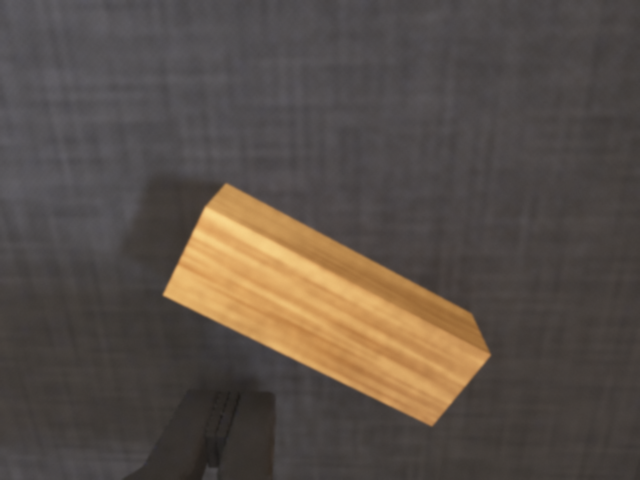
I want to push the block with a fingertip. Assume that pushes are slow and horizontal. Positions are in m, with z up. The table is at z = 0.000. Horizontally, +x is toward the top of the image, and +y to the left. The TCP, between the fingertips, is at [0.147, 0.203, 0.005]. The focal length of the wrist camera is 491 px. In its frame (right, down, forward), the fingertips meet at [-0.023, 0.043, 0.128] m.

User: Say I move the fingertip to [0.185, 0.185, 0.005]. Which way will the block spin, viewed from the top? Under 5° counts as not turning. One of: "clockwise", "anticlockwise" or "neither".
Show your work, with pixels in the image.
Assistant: The push goes from [231, 406] to [295, 274].
In the image, it goes mostly up.
The center of mass is at [329, 305]. Projected to the push's height, it's at [329, 298].
The push's line passes left of the center of mass.
Pushing up, left of the center of mass, turns it clockwise.
Answer: clockwise
